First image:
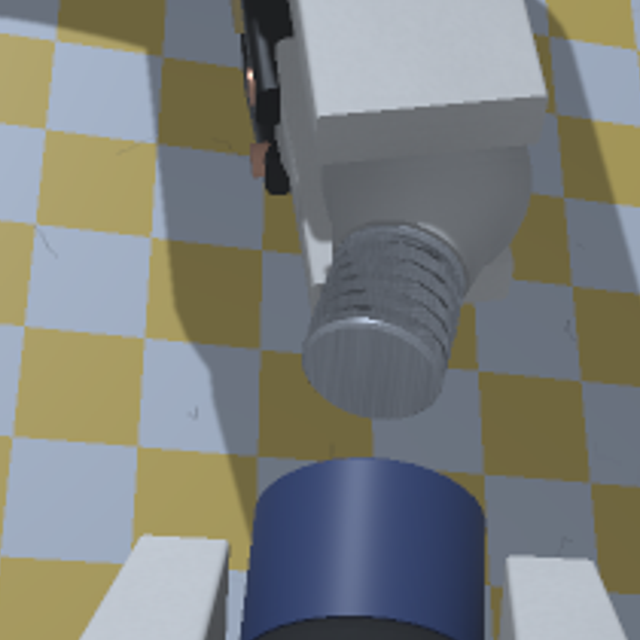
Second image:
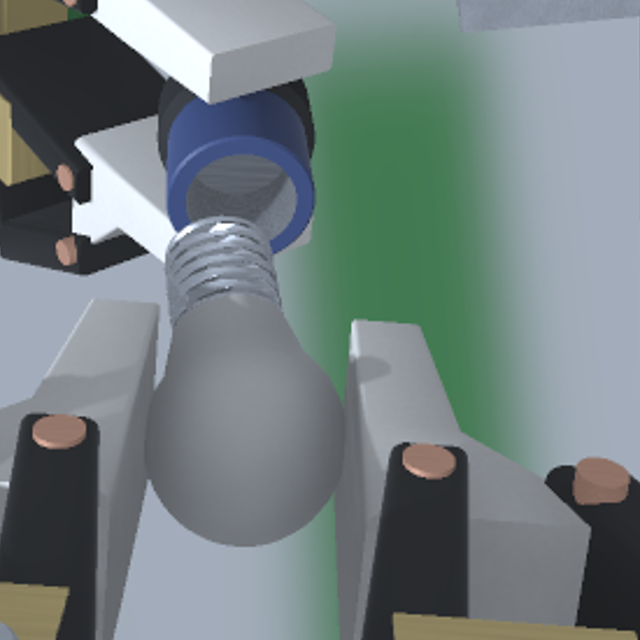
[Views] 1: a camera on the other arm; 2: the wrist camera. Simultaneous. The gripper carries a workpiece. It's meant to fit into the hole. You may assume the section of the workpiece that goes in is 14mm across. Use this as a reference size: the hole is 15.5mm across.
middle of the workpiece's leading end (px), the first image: (370, 374)
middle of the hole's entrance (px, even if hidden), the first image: (370, 518)
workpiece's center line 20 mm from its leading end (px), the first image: (411, 232)
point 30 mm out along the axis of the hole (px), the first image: (386, 262)
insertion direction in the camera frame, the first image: [-0.02, 0.75, -0.66]
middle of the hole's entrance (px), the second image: (241, 202)
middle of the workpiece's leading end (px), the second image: (217, 252)
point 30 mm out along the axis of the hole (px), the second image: (251, 343)
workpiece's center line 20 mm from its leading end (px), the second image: (236, 375)
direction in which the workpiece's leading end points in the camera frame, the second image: [-0.17, -0.58, 0.79]
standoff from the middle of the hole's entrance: 13.2 mm
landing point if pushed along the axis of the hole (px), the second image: (214, 196)
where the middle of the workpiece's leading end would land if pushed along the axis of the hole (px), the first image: (362, 496)
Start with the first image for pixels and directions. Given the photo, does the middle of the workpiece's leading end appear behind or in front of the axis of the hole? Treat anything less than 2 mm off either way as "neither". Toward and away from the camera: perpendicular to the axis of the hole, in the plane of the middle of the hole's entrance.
in front
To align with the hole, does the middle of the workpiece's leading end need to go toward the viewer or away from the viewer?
away
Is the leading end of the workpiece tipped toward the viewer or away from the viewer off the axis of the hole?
toward
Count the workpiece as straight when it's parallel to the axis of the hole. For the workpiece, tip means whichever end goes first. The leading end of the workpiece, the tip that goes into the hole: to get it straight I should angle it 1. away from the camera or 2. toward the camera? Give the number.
1
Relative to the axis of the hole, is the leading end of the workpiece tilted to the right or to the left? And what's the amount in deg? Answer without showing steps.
9.2° left
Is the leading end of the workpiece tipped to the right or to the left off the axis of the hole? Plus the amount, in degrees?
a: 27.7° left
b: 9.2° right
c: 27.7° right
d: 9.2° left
d
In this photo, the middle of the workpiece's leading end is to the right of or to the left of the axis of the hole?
left
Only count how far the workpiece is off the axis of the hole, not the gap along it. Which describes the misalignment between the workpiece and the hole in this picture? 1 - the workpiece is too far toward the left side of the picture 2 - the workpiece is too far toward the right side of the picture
1
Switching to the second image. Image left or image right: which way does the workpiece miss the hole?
Image left
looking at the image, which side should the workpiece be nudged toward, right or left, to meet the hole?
right
